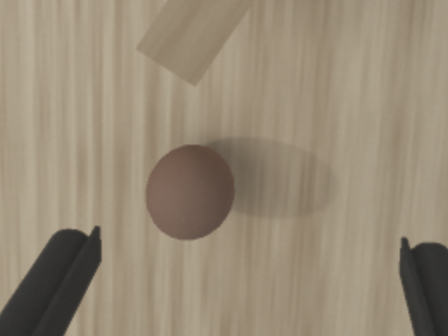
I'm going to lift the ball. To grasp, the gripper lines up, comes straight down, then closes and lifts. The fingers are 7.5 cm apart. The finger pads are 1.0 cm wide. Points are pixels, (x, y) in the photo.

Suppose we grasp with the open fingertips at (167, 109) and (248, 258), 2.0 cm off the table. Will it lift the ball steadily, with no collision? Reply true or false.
true
